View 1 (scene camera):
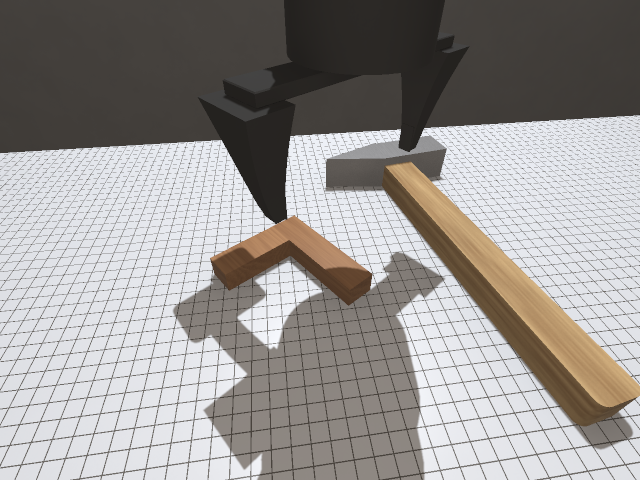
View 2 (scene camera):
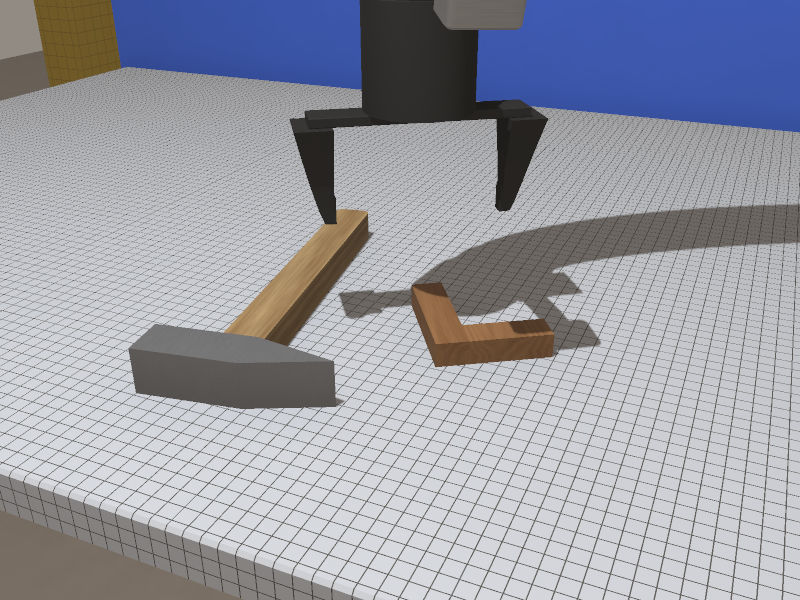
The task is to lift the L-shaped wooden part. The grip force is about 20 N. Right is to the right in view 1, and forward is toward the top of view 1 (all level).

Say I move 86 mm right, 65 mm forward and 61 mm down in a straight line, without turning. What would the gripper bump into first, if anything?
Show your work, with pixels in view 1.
Path of the gripper's tip: (350, 178) to (442, 200)
Height above the table: 77 mm to 16 mm
Nothing is in the way.
Answer: Nothing
